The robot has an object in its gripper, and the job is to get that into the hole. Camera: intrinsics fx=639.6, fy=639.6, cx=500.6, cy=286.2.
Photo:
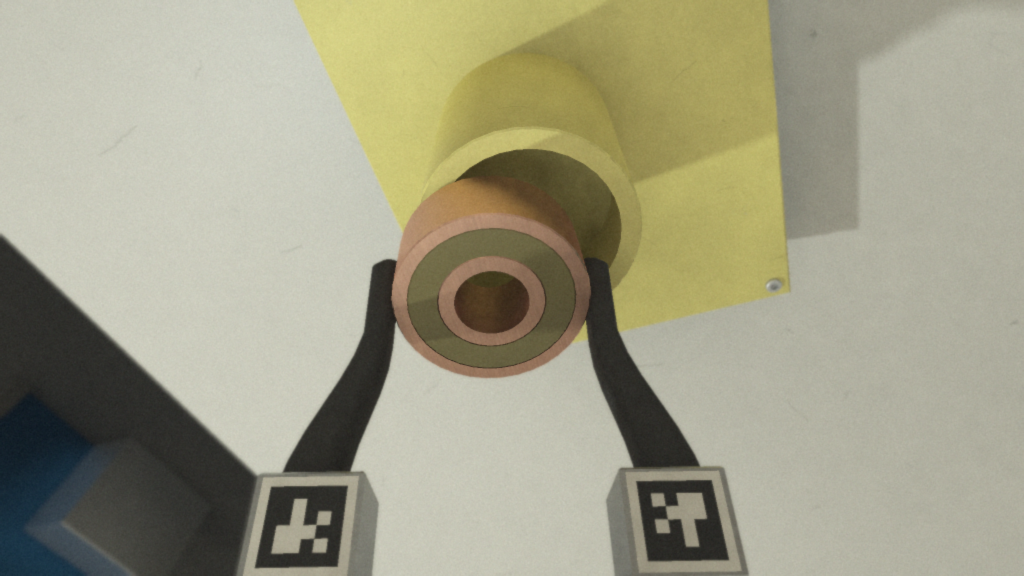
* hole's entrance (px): [528, 236]
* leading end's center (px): [489, 259]
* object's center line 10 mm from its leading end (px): [490, 283]
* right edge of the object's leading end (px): [578, 256]
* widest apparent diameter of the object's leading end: 178 px
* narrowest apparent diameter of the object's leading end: 154 px
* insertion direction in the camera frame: [0.01, -0.57, 0.82]
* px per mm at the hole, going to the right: 4.7
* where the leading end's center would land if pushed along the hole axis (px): [489, 255]
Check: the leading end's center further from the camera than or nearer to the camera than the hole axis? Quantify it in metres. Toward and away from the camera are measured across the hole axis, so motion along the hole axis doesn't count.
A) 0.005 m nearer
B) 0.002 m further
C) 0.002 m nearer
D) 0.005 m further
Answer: D
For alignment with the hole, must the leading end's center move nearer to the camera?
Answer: yes
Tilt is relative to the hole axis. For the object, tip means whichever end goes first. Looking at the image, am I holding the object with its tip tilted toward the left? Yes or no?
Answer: Yes
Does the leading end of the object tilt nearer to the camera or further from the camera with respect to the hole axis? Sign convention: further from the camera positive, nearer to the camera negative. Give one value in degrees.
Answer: 2.0
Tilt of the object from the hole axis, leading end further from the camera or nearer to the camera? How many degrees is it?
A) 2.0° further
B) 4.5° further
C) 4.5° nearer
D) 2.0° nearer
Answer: A
